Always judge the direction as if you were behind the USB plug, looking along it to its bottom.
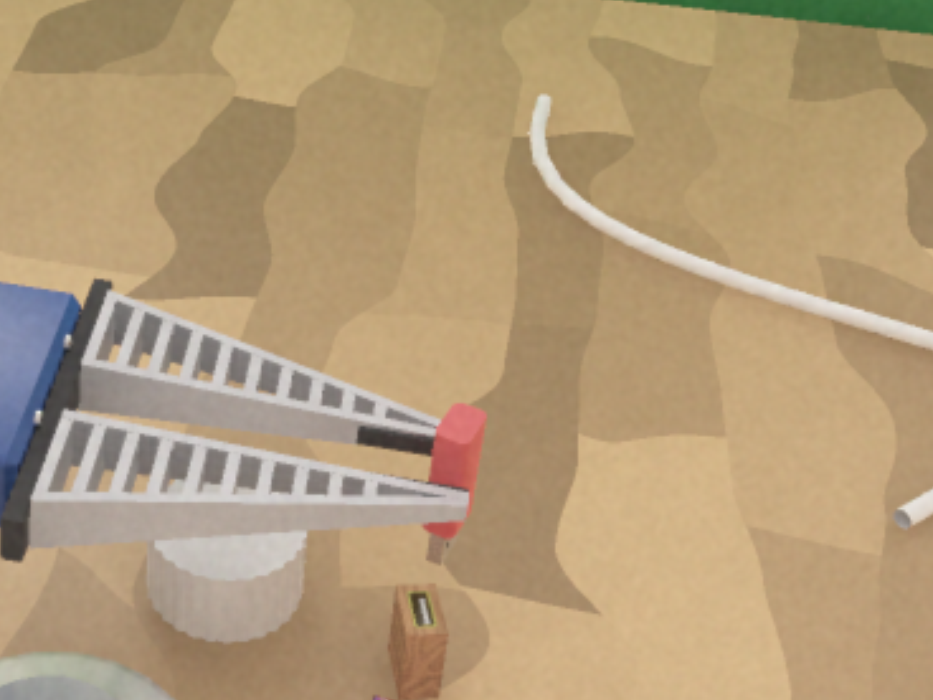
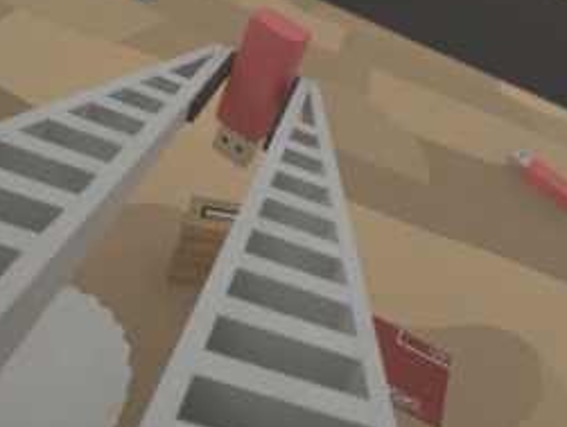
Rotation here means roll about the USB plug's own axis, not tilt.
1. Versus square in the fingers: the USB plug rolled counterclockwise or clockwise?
clockwise
